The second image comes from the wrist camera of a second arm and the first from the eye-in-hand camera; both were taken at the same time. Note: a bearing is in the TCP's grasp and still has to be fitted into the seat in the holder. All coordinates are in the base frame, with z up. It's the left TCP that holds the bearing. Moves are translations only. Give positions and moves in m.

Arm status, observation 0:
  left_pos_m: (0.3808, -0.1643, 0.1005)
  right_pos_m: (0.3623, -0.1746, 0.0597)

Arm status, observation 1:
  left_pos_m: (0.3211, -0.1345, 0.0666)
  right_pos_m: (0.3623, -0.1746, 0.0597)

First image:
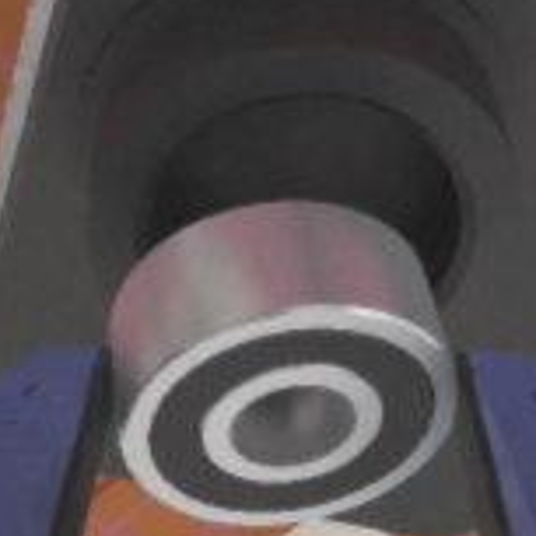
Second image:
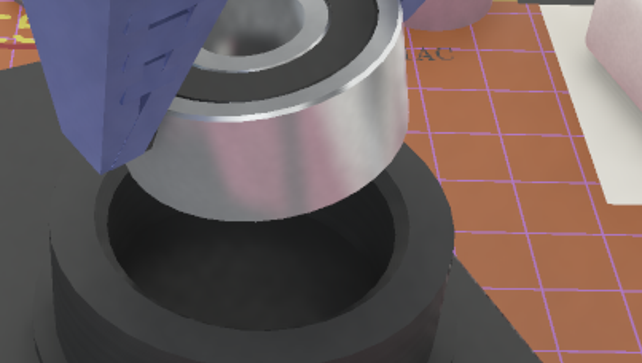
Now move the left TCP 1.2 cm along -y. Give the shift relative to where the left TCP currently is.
(0.0000, -0.0120, 0.0000)
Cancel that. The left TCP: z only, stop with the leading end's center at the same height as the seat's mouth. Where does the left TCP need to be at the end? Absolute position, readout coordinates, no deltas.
(0.3211, -0.1345, 0.0595)
